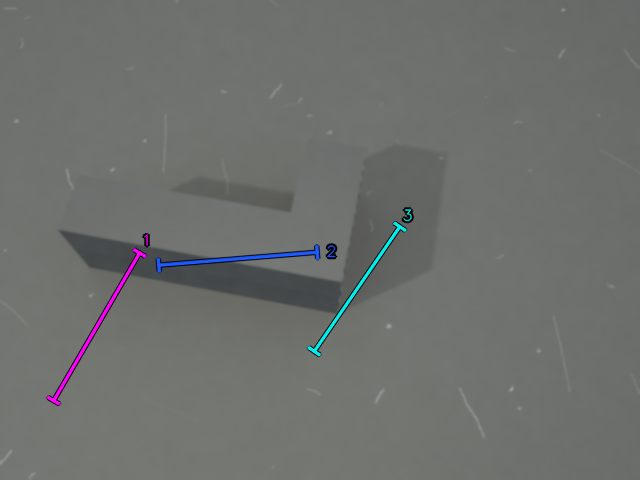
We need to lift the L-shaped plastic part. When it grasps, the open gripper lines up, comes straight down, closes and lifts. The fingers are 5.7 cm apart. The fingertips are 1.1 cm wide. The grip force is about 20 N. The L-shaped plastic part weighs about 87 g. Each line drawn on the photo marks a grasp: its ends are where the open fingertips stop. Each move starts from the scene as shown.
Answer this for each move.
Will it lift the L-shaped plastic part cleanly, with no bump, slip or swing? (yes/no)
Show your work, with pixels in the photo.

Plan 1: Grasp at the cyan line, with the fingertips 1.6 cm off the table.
Open fingertips: [314, 351] and [399, 226]
Way in: clear.
The fingers overlap it by 1.9 cm from their tips.
They meet a corner or a slope.
That's too steep for friction to hold.
Answer: no

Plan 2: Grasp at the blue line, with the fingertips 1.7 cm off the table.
Open fingertips: [158, 265] and [317, 252]
Way in: a finger hits the L-shaped plastic part at [147, 247].
Answer: no
